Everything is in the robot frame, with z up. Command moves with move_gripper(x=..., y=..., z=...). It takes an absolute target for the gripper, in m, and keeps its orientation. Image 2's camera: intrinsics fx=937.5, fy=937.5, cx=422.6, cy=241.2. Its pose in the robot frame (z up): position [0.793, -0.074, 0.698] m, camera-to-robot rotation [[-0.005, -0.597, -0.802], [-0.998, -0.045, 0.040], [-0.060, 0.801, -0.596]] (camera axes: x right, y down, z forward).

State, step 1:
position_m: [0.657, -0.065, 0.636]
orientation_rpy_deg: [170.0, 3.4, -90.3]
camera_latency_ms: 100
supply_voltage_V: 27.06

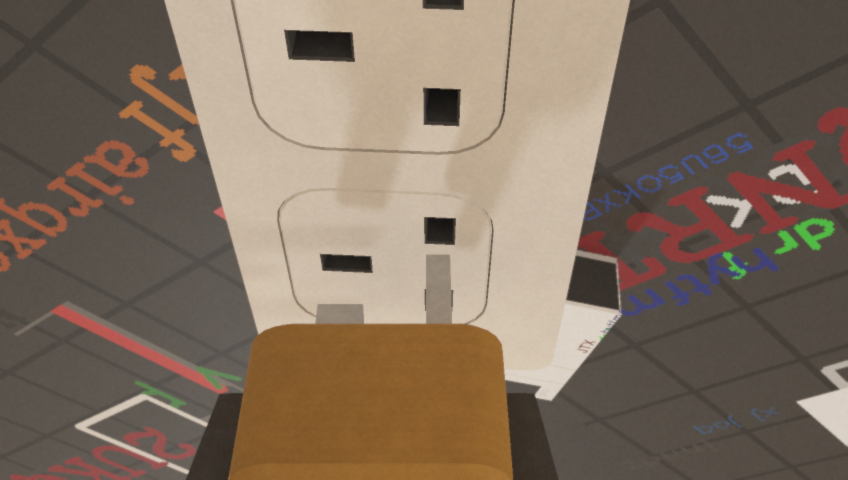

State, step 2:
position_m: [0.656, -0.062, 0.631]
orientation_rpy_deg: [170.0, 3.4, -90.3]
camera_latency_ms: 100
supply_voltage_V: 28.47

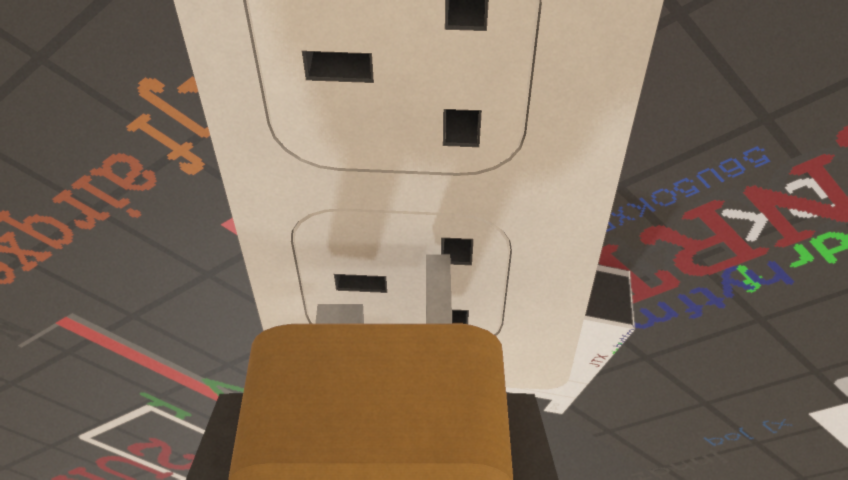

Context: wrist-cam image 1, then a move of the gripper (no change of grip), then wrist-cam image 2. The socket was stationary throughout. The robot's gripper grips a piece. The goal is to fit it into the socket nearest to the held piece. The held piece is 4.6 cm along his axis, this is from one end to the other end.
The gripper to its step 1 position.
move_gripper(x=0.657, y=-0.065, z=0.636)
